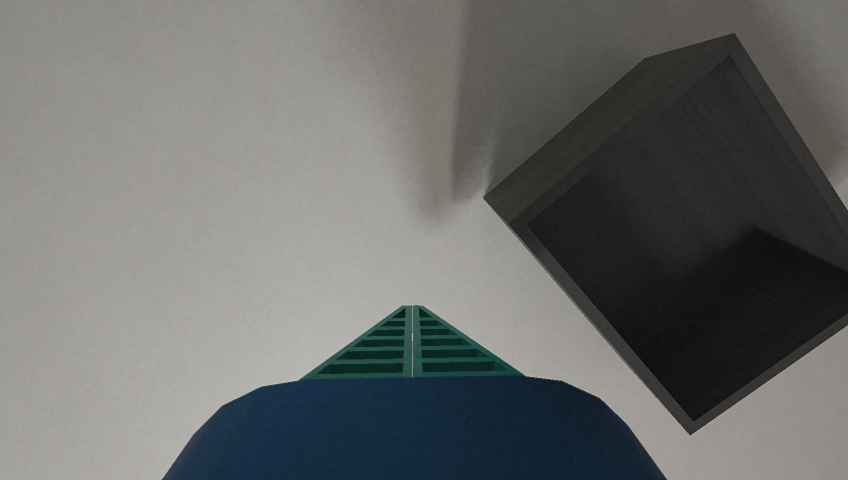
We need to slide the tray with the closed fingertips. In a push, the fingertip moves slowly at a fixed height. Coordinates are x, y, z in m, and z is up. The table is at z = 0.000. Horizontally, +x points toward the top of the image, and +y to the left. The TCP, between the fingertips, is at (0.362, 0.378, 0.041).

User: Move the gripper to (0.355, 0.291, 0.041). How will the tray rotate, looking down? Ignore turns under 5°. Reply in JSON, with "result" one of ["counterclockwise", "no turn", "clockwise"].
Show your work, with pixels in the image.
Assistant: The push goes from (412, 328) to (658, 343).
In the image, it goes mostly right.
The center of mass is at (658, 235). Projected to the push's height, it's at (694, 250).
The push's line passes below the center of mass.
Pushing right, below the center of mass, turns it counterclockwise.
Answer: {"result": "counterclockwise"}

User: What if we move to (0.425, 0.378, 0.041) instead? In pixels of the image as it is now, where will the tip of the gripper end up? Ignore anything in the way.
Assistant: (411, 140)

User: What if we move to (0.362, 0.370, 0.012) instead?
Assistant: (430, 296)

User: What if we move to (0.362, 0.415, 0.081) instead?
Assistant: (269, 398)

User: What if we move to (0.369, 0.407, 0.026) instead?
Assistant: (332, 292)

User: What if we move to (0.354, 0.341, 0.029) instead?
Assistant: (510, 331)

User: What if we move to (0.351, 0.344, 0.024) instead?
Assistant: (499, 331)

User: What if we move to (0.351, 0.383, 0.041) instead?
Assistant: (396, 357)
